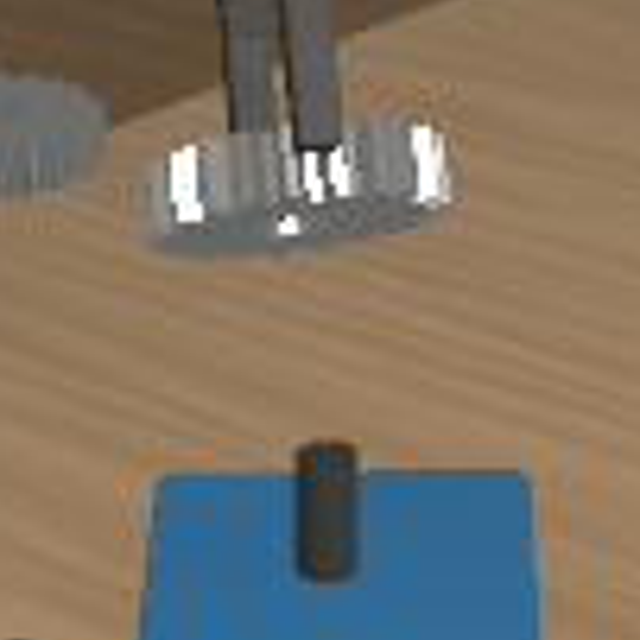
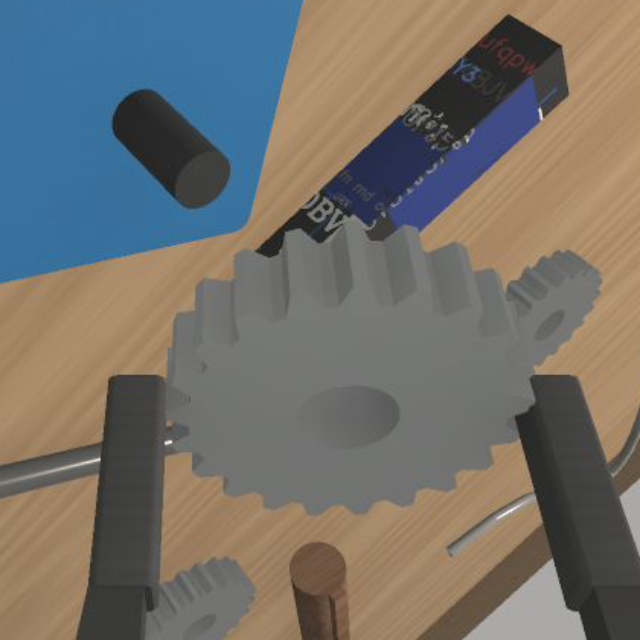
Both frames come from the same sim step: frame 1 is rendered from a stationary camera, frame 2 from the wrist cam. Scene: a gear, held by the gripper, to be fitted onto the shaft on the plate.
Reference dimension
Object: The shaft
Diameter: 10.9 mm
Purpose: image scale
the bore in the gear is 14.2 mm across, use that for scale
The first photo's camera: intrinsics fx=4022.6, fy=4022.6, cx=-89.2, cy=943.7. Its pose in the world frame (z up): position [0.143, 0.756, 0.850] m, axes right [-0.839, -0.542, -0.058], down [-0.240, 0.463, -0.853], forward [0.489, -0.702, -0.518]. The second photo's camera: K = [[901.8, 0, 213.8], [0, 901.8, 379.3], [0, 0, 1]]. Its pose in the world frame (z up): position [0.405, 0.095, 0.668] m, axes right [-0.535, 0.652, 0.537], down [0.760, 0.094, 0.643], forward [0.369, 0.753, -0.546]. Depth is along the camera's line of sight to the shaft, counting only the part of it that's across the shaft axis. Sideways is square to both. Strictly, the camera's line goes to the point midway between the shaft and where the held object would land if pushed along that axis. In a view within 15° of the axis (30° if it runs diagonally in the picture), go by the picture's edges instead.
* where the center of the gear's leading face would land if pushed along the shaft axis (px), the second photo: (193, 205)
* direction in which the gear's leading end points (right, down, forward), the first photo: [0.11, 0.99, -0.02]
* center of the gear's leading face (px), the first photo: (297, 226)
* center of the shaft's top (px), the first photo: (327, 453)
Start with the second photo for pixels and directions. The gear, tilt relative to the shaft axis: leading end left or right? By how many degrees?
right, 27 deg
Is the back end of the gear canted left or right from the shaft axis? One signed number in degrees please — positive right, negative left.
-27
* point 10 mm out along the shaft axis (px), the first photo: (326, 398)
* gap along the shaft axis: 0.0403 m
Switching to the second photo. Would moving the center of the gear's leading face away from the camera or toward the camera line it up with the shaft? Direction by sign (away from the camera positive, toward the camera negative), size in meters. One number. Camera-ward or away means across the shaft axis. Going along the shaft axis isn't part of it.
-0.0026
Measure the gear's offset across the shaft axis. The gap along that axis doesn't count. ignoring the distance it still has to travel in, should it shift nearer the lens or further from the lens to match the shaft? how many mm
nearer the lens, 2.6 mm
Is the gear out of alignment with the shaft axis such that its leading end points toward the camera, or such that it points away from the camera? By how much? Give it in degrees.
away, 19 deg
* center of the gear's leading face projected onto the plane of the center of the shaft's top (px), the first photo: (299, 451)
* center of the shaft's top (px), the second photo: (202, 180)
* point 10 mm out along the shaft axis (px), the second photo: (236, 213)
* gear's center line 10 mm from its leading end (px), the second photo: (346, 409)
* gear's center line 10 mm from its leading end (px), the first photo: (290, 166)
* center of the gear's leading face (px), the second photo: (339, 355)
